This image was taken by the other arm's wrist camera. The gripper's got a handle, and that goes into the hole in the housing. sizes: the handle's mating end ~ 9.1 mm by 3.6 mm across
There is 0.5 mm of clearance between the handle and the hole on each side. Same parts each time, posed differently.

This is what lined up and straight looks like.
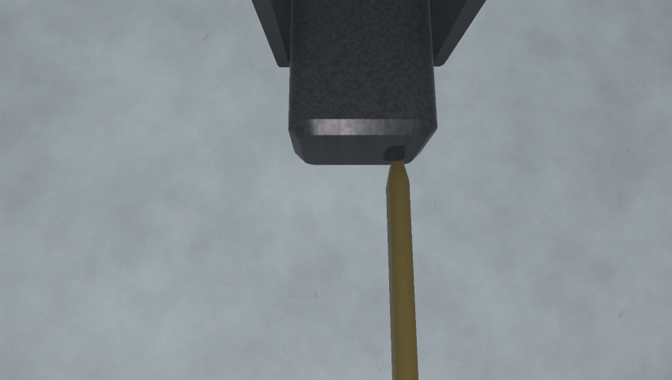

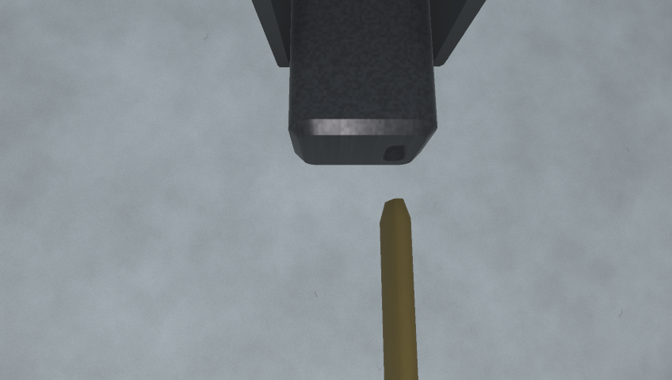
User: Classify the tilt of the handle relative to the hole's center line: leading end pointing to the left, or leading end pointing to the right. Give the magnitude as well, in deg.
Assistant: 0°
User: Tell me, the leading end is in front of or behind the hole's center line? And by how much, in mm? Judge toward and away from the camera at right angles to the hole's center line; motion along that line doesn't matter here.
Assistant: Behind, 2.4 mm
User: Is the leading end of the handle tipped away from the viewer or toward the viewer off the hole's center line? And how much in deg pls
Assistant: 0°
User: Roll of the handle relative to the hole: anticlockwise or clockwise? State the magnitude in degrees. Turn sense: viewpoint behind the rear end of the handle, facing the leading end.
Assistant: Clockwise, 18°
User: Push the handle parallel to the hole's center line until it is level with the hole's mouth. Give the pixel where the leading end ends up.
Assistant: (392, 157)

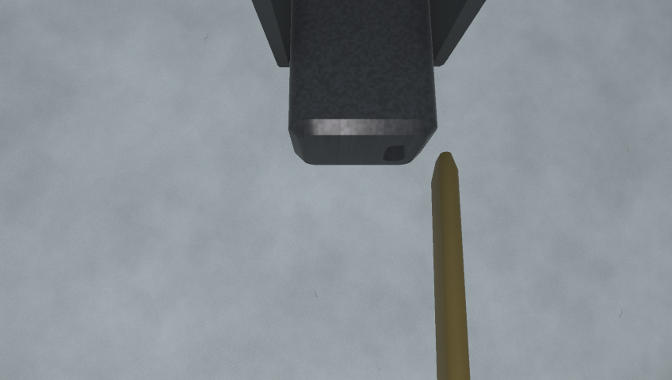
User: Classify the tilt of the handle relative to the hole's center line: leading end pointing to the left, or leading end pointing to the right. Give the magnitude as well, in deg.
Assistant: Right, 2°
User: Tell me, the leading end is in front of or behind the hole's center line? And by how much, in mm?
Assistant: Behind, 2.5 mm
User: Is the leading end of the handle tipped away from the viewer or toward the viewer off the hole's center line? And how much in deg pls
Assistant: Away, 10°
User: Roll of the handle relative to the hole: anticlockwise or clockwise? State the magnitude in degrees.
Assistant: 0°
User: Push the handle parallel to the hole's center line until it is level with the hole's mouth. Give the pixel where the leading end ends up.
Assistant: (443, 154)

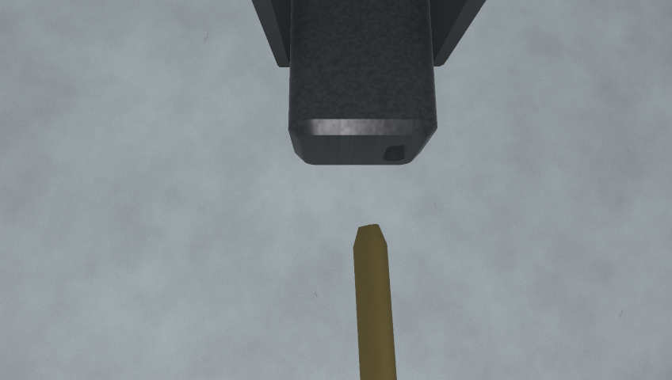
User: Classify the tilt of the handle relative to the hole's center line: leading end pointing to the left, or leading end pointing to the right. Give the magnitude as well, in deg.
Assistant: Left, 2°
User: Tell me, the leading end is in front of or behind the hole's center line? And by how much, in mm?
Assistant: Behind, 4.0 mm
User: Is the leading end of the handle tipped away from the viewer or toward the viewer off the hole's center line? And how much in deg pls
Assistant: 0°
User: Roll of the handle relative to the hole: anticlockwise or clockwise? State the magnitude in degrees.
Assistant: Clockwise, 30°
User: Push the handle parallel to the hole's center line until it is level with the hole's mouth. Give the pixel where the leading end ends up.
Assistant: (366, 160)

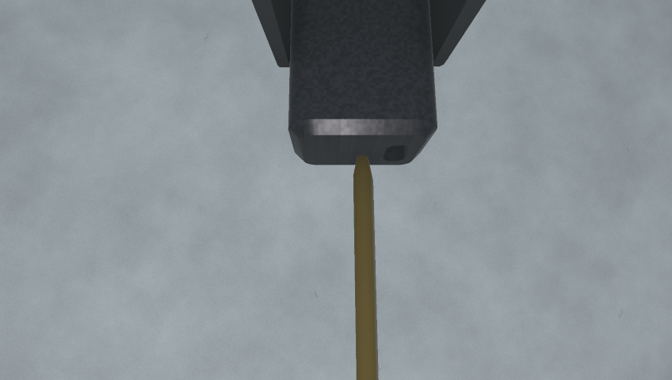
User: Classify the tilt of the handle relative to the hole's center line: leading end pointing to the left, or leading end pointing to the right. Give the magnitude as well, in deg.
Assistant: 0°
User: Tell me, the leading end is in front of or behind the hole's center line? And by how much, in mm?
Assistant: Behind, 2.6 mm
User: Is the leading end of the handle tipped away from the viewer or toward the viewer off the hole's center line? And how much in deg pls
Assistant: 0°
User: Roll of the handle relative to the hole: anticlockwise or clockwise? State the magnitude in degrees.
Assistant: Anticlockwise, 10°
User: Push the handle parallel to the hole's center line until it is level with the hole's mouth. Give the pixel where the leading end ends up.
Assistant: (363, 158)

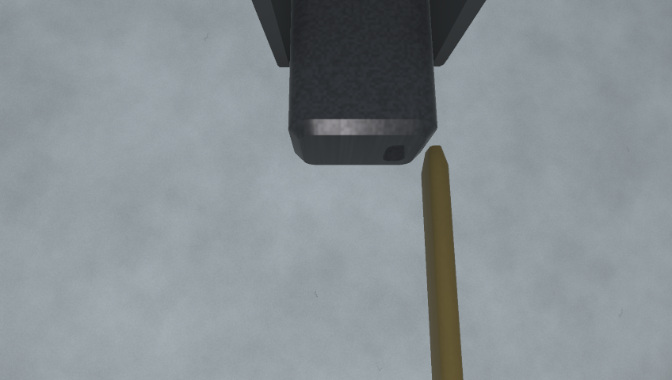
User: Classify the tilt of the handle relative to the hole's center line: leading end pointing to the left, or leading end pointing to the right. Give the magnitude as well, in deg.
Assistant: 0°
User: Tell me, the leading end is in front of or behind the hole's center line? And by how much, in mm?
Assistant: In front, 1.3 mm
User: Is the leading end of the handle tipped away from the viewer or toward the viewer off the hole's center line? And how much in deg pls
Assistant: 0°
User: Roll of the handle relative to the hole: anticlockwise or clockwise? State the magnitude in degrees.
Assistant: 0°
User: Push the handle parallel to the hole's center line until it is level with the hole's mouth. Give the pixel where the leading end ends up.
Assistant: (432, 149)

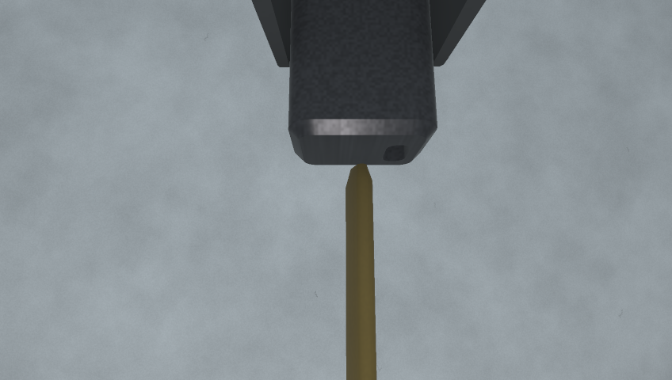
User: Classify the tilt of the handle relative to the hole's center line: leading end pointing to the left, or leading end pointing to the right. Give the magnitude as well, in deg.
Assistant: 0°
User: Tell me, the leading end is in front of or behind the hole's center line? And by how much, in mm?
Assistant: Behind, 8.0 mm
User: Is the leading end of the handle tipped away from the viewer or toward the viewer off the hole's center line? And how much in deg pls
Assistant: Away, 2°
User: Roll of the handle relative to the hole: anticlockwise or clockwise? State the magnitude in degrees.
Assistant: Clockwise, 20°
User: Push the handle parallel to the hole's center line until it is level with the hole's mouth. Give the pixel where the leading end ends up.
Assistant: (358, 166)

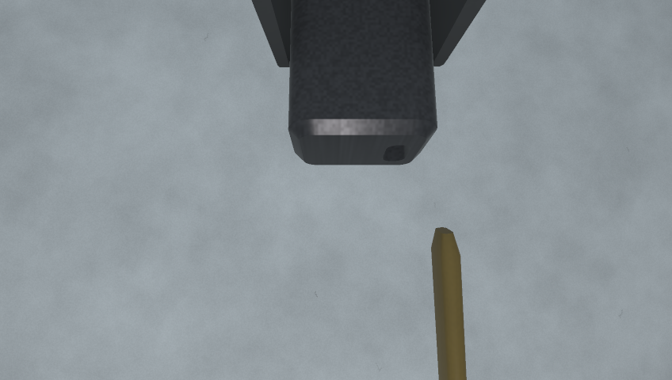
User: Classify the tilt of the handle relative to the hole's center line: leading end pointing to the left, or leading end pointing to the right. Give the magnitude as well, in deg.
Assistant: Left, 1°
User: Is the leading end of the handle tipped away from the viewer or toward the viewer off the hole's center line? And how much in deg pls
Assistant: Toward, 20°
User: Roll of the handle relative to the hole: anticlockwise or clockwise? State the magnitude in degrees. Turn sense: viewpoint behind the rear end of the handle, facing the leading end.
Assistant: Clockwise, 1°
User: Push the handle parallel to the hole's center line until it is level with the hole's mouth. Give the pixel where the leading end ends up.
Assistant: (439, 152)
